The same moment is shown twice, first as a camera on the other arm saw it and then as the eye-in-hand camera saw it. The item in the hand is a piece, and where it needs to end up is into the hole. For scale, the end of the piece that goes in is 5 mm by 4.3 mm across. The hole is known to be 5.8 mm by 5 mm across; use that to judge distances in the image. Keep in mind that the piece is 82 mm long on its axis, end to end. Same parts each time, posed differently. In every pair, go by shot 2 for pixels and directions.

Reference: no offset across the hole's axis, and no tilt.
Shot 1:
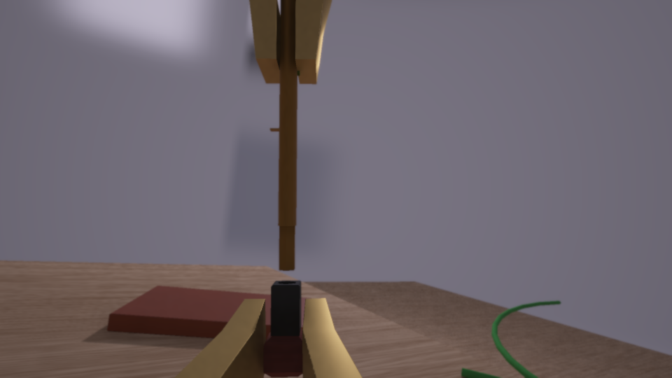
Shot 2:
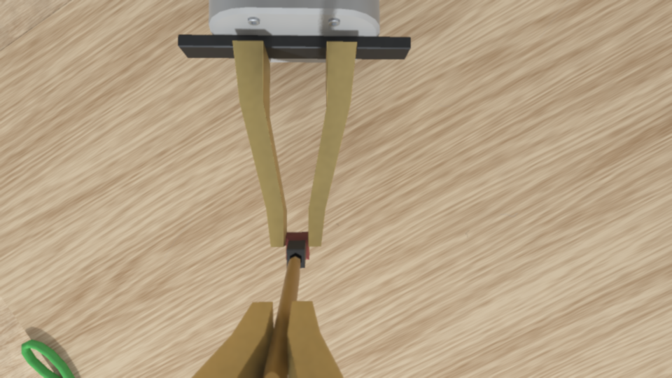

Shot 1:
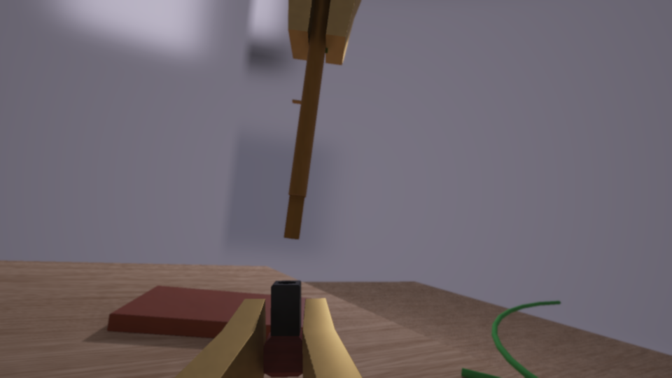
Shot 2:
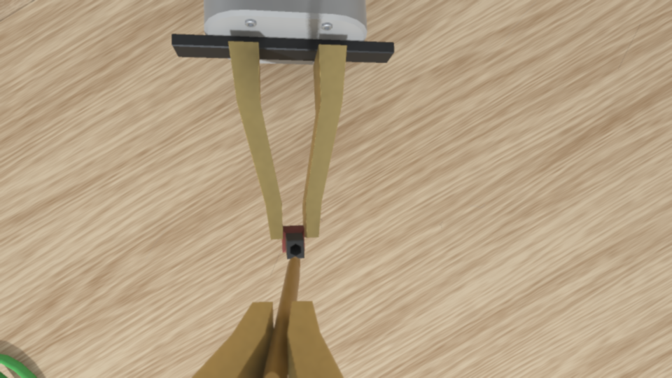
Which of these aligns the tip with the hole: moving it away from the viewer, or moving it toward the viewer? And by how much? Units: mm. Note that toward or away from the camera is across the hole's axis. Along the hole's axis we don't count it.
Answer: toward, 1.1 mm
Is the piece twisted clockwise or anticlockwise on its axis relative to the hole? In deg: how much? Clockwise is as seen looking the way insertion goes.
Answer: 0°

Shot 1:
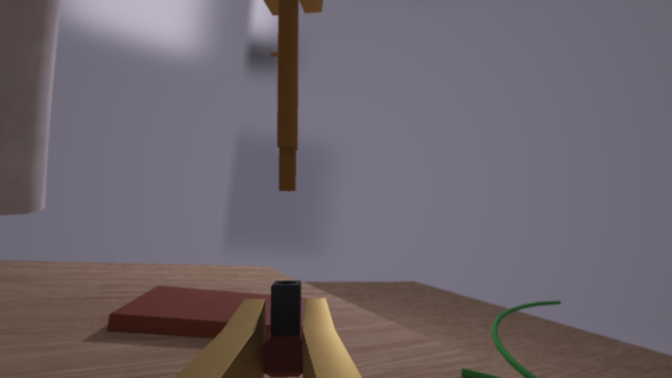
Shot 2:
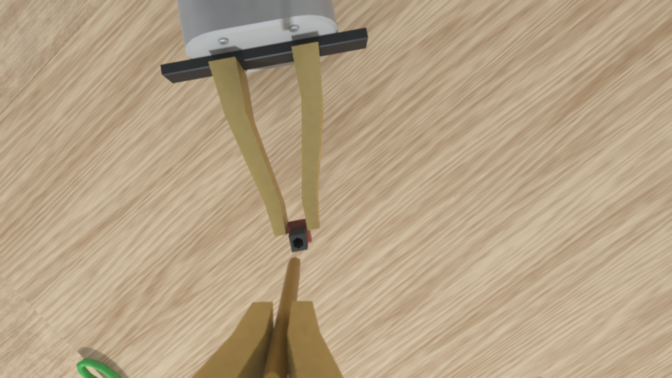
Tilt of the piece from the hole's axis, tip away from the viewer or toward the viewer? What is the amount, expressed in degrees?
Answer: away, 1°
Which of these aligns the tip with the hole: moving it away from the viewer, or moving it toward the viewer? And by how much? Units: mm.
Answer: away, 0.2 mm
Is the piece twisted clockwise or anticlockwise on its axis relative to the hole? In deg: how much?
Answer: clockwise, 10°
